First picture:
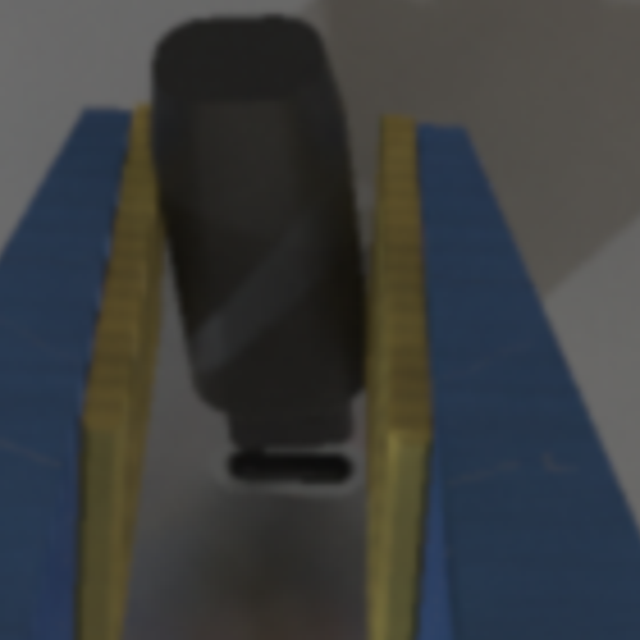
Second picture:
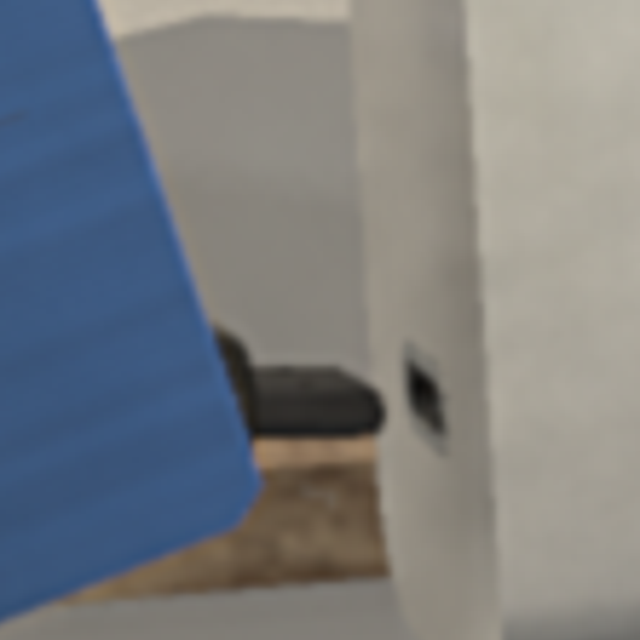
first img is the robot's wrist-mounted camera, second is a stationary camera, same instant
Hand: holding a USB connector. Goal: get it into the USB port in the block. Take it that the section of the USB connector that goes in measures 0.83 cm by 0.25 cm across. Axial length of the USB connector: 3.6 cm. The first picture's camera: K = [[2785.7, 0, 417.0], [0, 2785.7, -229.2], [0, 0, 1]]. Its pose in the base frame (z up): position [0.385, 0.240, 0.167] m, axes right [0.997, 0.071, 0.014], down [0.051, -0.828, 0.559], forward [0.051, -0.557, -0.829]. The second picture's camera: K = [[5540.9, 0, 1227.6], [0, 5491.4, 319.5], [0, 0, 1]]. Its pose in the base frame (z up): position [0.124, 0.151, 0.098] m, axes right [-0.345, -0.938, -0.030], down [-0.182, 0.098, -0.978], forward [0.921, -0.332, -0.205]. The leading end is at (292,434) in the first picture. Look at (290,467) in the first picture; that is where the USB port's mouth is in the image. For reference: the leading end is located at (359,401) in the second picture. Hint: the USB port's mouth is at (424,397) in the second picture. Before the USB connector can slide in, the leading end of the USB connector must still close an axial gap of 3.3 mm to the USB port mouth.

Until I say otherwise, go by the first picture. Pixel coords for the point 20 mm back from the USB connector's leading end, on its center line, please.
(263,237)
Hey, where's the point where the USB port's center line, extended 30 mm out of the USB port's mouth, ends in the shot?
(312,125)
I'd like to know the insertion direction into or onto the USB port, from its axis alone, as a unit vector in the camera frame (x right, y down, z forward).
[-0.07, 0.83, 0.56]
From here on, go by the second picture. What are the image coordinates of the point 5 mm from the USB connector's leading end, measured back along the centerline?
(260,402)
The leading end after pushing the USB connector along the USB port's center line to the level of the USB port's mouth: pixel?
(424,394)
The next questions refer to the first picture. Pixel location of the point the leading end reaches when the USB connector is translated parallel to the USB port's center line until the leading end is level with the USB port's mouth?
(290,468)
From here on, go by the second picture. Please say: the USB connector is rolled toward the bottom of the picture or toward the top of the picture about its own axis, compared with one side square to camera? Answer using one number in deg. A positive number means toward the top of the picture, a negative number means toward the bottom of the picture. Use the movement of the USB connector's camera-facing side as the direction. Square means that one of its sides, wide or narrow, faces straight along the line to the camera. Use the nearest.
-12
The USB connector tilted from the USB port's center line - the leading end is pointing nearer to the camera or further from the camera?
further
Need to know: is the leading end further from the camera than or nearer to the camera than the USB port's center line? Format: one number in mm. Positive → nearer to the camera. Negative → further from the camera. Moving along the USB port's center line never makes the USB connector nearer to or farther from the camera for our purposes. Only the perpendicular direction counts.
0
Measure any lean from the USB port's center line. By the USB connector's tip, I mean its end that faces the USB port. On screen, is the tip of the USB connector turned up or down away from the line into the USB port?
down
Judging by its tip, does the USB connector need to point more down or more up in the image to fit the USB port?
up
